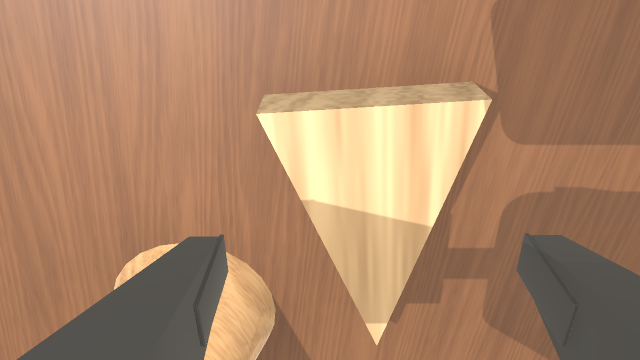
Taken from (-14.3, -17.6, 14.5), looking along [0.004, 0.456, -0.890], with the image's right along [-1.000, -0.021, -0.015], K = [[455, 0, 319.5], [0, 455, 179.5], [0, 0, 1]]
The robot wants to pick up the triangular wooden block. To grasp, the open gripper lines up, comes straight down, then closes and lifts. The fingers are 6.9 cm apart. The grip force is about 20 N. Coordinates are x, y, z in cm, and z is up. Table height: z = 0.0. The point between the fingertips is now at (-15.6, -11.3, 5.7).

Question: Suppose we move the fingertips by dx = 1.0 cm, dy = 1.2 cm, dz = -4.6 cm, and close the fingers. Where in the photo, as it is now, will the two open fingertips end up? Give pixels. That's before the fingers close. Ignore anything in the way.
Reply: (225, 200) and (429, 199)

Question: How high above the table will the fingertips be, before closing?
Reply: 1.1 cm

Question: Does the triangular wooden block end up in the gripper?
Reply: No.
